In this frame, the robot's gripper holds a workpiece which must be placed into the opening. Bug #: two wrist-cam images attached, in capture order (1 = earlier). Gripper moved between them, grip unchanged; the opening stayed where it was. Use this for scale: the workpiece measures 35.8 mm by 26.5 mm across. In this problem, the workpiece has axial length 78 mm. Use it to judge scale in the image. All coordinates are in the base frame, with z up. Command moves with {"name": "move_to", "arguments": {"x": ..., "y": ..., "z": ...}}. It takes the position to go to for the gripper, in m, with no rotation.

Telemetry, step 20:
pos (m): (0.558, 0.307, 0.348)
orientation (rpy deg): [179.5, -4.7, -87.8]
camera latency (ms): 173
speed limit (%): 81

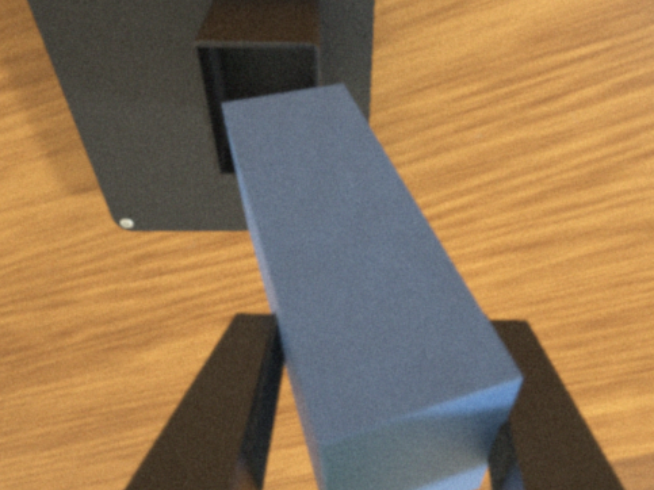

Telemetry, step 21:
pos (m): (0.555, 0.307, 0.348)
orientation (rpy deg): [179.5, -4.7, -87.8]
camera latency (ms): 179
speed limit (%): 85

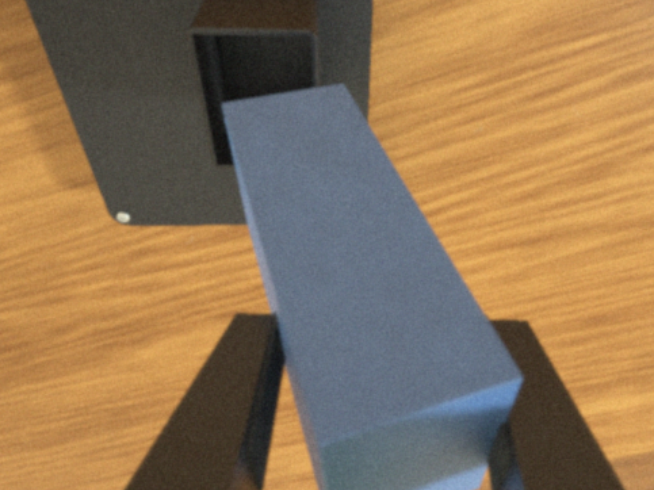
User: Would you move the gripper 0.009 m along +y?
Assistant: {"name": "move_to", "arguments": {"x": 0.555, "y": 0.316, "z": 0.348}}
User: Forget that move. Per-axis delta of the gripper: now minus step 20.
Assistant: (-0.003, 0.000, 0.000)
